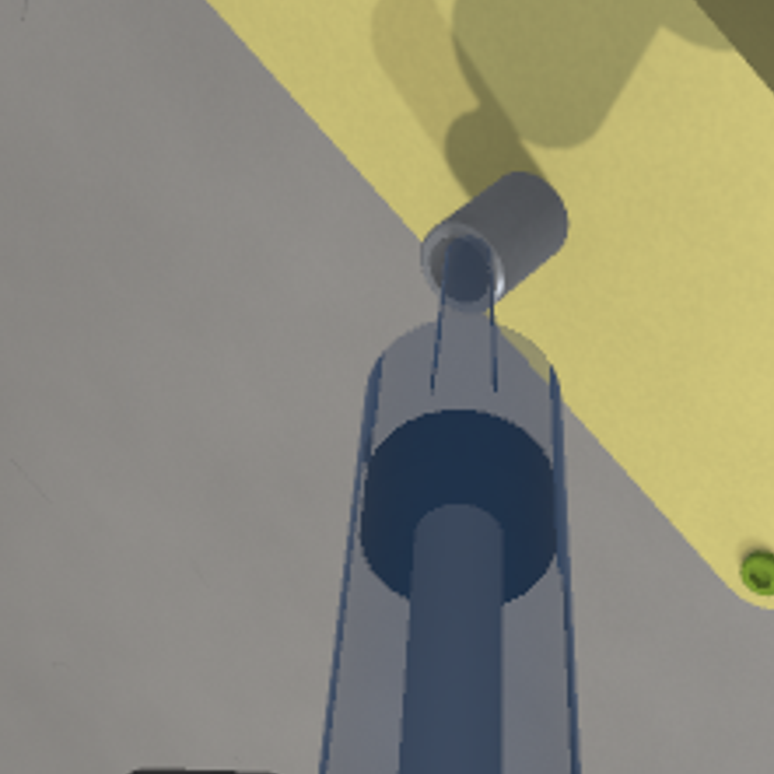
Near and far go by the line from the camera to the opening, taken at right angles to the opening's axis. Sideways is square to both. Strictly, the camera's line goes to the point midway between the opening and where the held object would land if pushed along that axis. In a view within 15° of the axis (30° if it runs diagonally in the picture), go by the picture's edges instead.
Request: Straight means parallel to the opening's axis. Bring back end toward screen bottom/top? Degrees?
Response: Toward screen top, 22°
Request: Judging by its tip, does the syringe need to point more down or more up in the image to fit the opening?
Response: down
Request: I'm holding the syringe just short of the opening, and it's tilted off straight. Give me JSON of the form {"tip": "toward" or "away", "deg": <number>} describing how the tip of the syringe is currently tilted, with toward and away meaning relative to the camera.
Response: {"tip": "away", "deg": 20}
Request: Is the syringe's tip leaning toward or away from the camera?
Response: It's leaning away from the camera.
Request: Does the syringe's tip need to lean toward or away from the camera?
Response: It needs to lean toward the camera.
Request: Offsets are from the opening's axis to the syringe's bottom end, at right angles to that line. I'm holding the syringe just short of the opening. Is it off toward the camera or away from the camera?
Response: It's off toward the camera.
